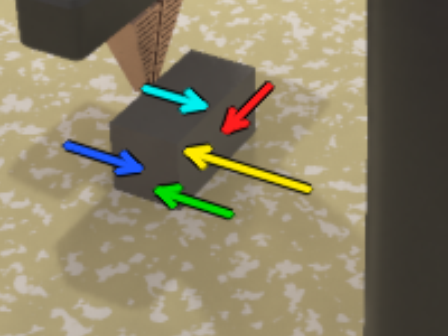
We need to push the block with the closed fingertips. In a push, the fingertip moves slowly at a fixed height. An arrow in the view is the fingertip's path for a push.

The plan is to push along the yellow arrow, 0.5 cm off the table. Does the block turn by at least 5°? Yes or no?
No
